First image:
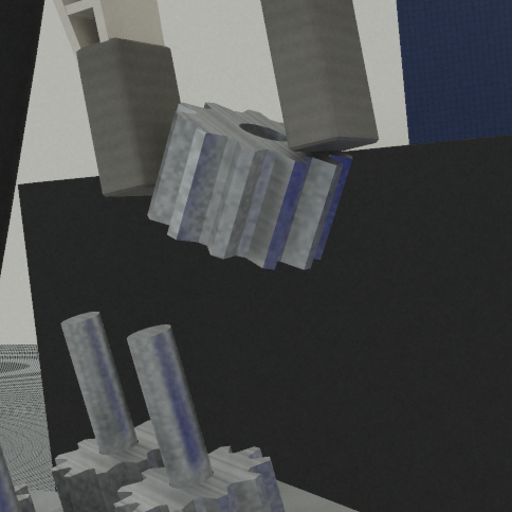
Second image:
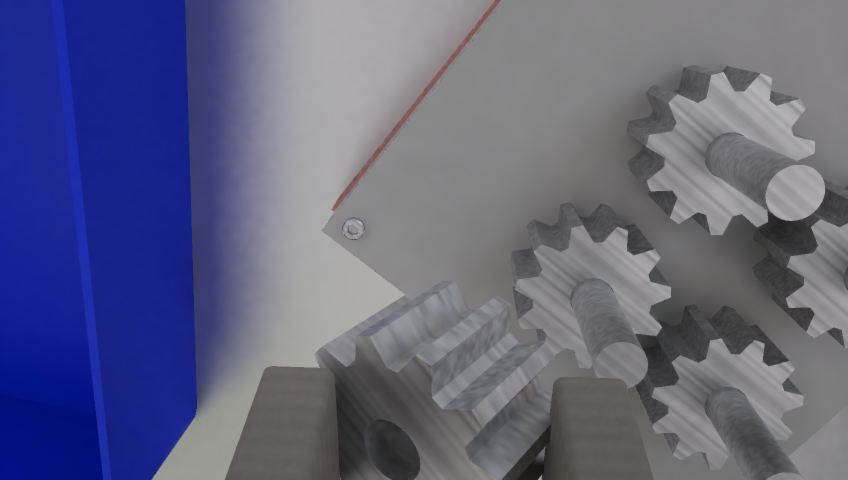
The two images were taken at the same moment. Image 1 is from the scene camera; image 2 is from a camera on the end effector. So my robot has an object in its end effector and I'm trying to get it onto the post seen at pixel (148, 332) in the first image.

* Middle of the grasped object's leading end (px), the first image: [234, 233]
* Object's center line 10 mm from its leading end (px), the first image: [249, 181]
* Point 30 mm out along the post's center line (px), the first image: [105, 184]
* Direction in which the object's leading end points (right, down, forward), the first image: [-0.27, 0.91, 0.33]
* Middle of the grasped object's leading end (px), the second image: [469, 383]
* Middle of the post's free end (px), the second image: [621, 366]
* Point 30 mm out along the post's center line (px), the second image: [665, 470]
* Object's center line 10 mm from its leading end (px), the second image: [431, 416]
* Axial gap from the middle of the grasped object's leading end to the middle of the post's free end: 17 mm
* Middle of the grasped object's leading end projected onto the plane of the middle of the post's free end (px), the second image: [469, 336]
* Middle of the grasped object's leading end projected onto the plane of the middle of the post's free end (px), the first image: [258, 320]

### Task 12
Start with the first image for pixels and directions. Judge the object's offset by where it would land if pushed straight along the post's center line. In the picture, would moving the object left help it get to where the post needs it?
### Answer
Yes

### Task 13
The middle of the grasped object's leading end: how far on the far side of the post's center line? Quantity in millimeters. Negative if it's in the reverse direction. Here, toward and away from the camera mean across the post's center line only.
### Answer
-17

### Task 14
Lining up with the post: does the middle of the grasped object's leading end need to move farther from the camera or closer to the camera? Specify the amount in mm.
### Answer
17 mm farther

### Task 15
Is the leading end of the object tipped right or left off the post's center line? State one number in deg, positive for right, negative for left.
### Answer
-30

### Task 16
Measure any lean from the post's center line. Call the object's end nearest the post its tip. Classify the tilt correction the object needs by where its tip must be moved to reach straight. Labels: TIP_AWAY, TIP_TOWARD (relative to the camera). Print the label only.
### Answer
TIP_TOWARD

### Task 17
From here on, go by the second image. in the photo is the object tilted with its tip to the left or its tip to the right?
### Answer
right

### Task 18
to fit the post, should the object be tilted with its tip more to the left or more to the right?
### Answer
left
